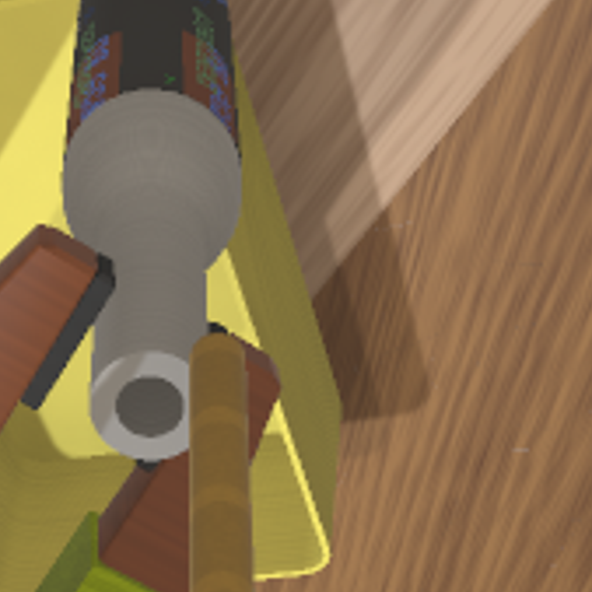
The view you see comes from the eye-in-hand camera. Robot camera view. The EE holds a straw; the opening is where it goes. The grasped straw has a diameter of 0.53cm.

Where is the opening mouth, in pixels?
(150, 407)

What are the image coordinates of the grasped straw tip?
(217, 357)

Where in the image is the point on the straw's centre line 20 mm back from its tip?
(220, 483)

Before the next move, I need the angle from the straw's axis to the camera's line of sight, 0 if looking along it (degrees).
32

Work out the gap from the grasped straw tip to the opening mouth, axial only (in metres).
0.0003

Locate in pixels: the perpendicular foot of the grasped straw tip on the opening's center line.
(150, 408)

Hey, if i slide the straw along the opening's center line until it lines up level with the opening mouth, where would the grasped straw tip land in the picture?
(217, 356)

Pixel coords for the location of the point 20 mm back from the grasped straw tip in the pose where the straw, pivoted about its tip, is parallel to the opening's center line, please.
(222, 473)

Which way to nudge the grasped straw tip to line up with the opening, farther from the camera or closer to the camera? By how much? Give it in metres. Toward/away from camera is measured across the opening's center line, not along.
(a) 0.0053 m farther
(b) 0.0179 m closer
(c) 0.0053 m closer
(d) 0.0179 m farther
a

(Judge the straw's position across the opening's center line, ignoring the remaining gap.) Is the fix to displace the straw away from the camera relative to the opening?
Yes

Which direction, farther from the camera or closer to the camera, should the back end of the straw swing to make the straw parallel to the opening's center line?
Closer

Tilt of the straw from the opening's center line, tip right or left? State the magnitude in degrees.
1° right

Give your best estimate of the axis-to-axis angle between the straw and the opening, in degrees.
3
